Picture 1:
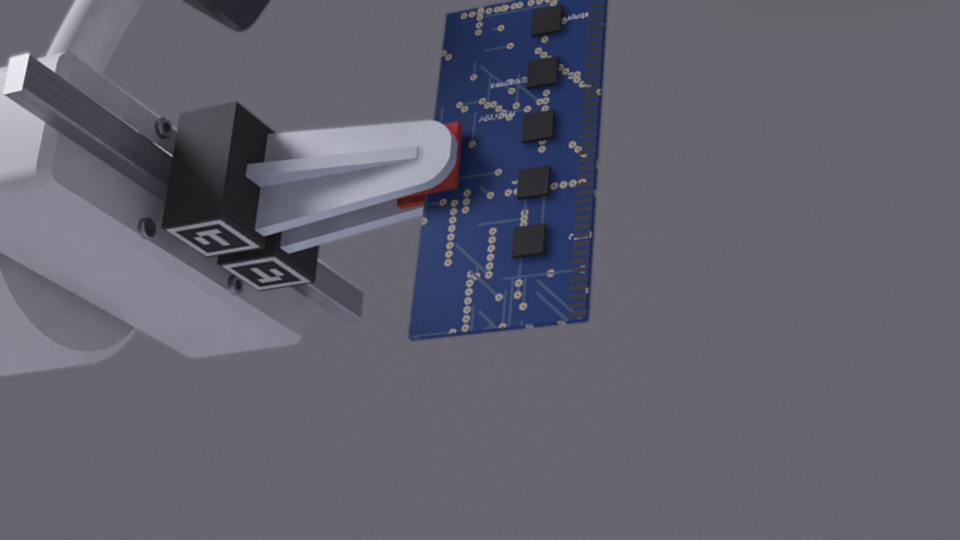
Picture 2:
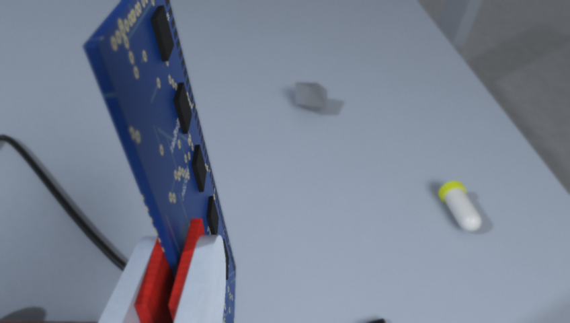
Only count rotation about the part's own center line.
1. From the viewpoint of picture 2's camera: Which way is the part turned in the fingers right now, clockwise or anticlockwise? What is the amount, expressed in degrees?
4° anticlockwise
